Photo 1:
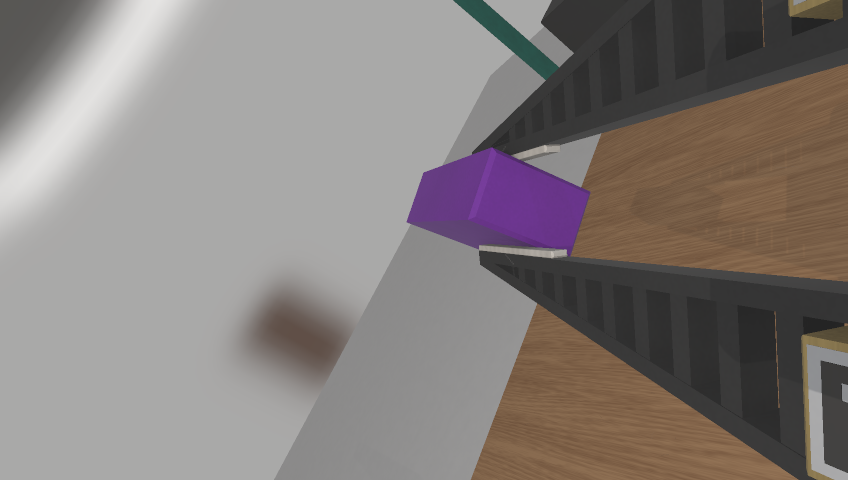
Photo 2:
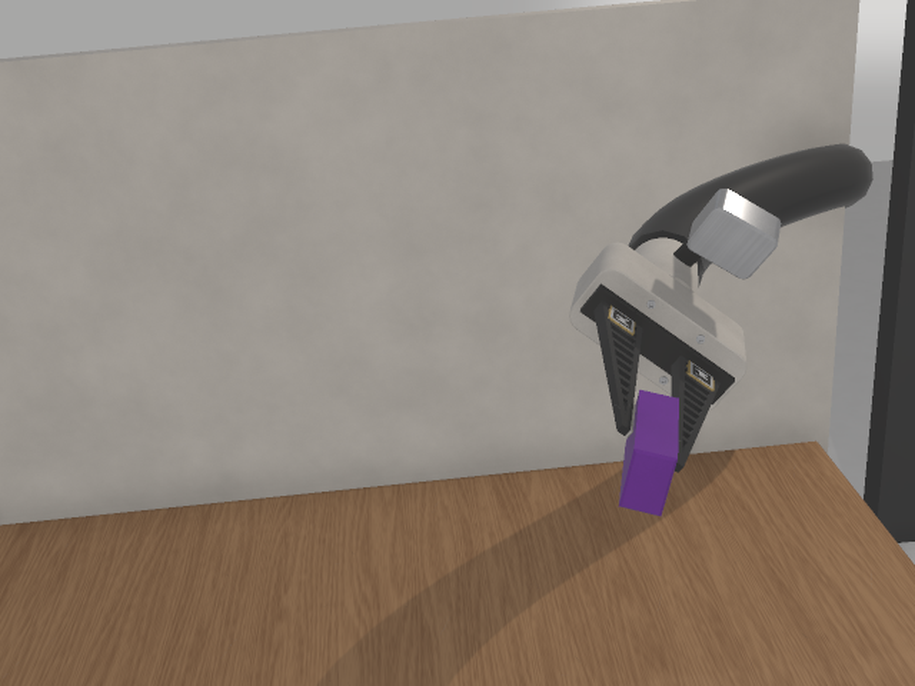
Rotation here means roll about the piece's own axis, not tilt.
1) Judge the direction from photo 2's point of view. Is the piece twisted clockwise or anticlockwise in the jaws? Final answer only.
anticlockwise
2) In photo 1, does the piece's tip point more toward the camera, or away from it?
away
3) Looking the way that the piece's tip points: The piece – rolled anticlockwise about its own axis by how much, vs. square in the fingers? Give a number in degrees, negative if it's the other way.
-24.4
